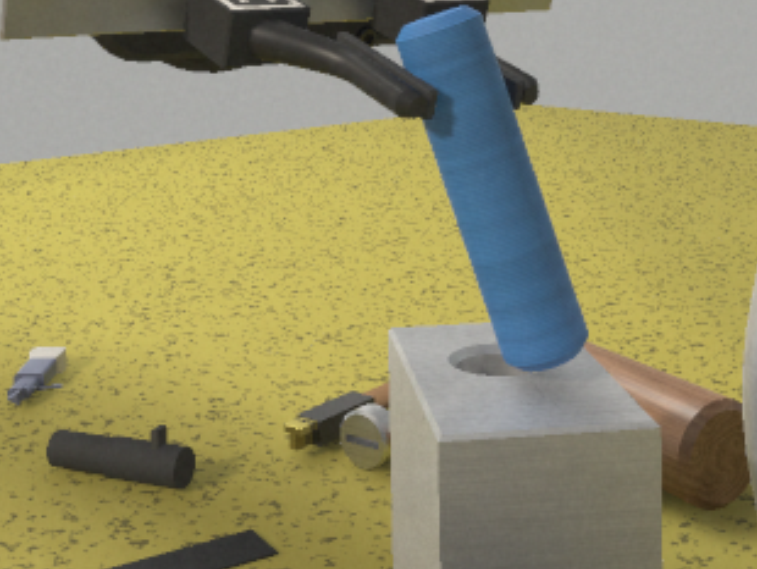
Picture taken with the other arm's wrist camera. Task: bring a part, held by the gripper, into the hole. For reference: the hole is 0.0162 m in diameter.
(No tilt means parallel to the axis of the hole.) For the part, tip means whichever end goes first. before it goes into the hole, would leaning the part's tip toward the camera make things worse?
no
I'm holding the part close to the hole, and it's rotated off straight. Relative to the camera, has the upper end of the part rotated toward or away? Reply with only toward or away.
toward
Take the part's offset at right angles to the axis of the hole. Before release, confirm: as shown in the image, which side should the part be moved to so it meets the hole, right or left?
Left
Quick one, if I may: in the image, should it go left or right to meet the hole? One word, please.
left
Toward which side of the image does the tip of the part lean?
Right
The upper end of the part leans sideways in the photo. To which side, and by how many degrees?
Left, 17°
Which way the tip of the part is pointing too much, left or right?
It points too much to the right.
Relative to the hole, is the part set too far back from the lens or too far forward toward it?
Too far forward toward the lens, 8.2 mm.
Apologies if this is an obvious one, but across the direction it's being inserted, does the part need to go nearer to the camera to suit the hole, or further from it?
further
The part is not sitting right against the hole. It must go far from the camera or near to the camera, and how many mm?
Far from the camera, by 8.2 mm.
